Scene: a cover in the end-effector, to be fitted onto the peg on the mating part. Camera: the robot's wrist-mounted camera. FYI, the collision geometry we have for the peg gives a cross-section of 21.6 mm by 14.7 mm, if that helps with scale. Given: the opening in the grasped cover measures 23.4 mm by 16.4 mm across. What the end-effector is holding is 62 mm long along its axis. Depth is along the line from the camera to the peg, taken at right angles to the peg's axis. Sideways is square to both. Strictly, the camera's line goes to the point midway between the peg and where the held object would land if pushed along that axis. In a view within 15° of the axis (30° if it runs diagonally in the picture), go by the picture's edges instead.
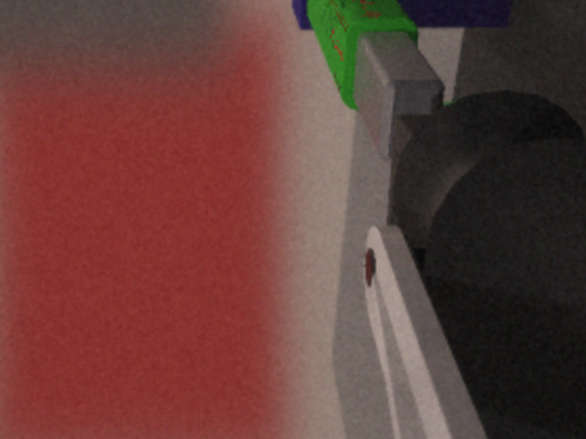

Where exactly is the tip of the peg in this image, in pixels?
[412, 124]
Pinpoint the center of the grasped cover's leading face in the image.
[436, 173]
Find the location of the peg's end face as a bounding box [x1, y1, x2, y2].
[387, 90, 439, 157]
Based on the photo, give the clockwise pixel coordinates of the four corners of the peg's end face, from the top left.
[394, 90], [439, 90], [430, 156], [387, 157]
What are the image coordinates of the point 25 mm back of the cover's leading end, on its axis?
[467, 218]
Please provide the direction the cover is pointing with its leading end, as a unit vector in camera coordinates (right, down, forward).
[0.02, -0.38, 0.92]
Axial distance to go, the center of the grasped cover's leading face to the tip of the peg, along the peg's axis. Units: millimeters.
21.1 mm
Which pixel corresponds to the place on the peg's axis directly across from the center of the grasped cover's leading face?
[433, 161]
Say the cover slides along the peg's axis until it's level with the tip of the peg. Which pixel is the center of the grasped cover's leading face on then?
[415, 135]
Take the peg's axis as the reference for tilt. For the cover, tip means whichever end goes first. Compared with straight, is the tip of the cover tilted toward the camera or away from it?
The tip is tilted 5° away from the camera.
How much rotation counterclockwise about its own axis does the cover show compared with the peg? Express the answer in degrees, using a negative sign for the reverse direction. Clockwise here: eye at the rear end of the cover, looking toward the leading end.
0
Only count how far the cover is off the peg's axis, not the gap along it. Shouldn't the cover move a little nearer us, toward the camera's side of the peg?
Yes
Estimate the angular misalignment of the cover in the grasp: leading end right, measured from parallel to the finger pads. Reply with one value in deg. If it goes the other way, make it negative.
+1
